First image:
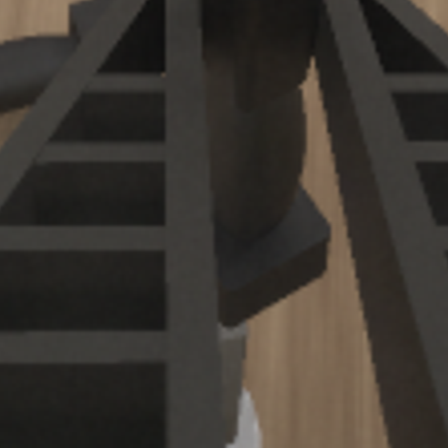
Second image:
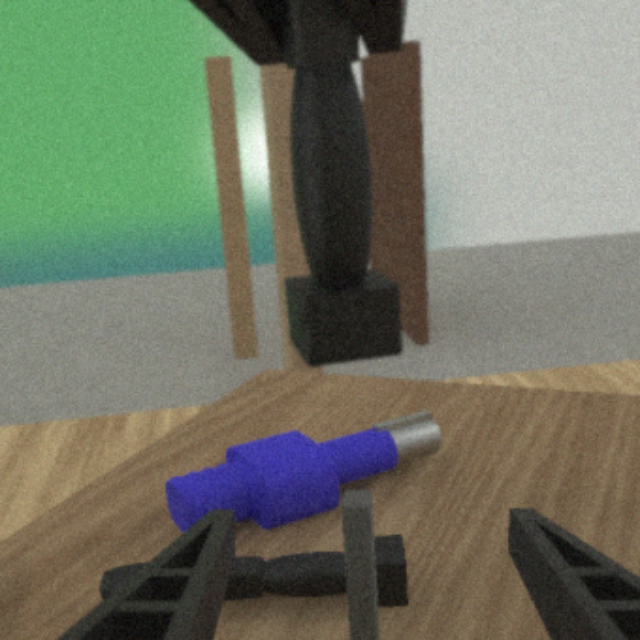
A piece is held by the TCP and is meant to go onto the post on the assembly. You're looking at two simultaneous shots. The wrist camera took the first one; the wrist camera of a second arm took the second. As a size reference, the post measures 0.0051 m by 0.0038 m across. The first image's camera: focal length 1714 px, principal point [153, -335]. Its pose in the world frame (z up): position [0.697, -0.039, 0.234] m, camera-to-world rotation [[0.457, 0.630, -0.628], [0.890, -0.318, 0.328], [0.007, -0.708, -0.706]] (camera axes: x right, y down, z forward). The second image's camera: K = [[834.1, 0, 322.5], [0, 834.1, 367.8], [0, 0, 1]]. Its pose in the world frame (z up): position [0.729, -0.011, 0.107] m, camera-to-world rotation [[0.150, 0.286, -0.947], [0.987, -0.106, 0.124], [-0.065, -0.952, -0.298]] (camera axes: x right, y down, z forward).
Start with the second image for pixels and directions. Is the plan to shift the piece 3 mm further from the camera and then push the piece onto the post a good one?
Not yet. Twist the piece 19° clockwise, as seen from its top. Then make that move, and push it straight on.
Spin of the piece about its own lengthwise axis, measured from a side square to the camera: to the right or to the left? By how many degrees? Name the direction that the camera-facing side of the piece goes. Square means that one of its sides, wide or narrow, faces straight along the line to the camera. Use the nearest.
12° right
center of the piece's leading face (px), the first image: [241, 247]
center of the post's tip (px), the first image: [226, 315]
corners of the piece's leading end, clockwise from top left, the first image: [156, 221], [256, 166], [329, 273], [226, 333]
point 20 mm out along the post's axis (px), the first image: [234, 225]
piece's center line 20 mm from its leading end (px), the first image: [248, 140]
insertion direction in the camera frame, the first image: [-0.01, 0.71, 0.71]
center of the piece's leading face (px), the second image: [344, 347]
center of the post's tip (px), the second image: [356, 498]
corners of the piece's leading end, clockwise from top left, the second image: [289, 341], [375, 329], [405, 355], [307, 368]
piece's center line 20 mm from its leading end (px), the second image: [331, 180]
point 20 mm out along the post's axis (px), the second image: [348, 355]
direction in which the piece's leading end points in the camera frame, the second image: [0.08, 0.95, 0.30]
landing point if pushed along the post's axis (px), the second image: [353, 510]
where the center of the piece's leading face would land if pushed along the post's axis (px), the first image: [232, 345]
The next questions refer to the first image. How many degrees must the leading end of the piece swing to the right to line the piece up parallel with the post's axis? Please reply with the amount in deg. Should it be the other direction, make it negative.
-1
